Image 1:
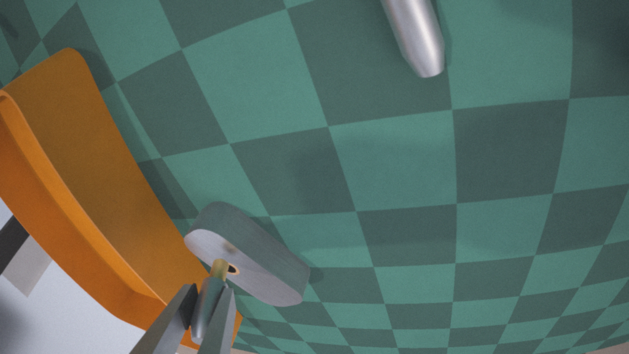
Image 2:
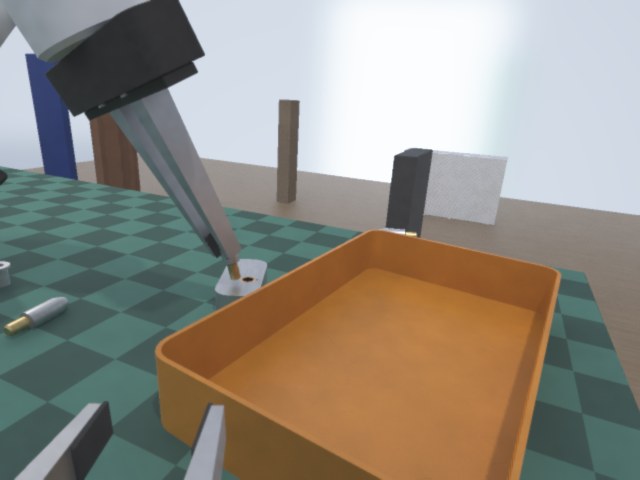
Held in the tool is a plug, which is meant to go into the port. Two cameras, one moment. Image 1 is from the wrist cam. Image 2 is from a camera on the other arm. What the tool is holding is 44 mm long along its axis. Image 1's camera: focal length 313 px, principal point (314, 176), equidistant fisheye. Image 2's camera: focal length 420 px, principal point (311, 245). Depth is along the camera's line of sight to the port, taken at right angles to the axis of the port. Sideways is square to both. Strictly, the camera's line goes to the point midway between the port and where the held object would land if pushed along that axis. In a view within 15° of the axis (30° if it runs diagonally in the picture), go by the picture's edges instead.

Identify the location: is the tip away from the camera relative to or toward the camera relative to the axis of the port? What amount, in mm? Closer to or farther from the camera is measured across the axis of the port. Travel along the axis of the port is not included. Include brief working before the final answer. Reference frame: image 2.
Image 2: tip at (236, 279), port at (247, 279)
Image 1: tip at (221, 262), port at (228, 268)
Let g be the gap along the axis, d the offset away from image 2's camera, and s the offset to the right in image 2
s ≈ -9.0 mm
In image 2 it looks 0.4 mm out along the axis: 0.91 g + 0.42 d + 0.01 s = 0.4
In image 1 it looks -4.5 mm across the axis (right is positive): 0.97 d - 0.23 s = -4.5
Solving: g = 3.7 mm, d = -6.8 mm
Answer: 6.8 mm toward
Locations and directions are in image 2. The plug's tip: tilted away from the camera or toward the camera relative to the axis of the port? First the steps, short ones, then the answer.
Tip at (236, 279)
10 mm back along its center line: (232, 266)
If it were straight, that would be at (235, 266)
The difference has a component of 0.5 px away from the camera
At about 0.52 px/mm, that's 0.5 / 0.52 = 1.0 mm
Its rear end leans asin(1.0 / 10) = 6° that way, so its tip points toward the camera
Answer: Toward
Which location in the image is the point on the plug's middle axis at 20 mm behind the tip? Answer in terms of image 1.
(212, 295)
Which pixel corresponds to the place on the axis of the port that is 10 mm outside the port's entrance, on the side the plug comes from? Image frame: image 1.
(221, 283)
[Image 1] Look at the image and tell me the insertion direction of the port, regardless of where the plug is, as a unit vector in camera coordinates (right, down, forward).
[0.22, -0.65, 0.73]
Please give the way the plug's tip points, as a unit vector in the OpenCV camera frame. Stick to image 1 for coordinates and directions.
[0.01, -0.57, 0.82]
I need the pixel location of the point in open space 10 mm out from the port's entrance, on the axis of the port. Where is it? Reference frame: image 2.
(247, 267)
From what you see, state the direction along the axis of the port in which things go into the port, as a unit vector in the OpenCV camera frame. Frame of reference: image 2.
[-0.05, 0.94, 0.34]
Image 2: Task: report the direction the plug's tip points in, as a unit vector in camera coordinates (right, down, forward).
[0.19, 0.94, 0.28]
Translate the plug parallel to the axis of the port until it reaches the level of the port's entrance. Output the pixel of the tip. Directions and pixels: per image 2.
(236, 283)
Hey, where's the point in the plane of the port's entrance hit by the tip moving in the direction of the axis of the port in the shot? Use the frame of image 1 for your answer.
(224, 256)
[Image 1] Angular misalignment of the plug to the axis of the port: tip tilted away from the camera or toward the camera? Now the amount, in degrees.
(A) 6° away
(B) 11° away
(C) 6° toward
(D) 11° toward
B
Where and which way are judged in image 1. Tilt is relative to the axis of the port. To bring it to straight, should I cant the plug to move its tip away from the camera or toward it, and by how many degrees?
Tip toward the camera, 11°
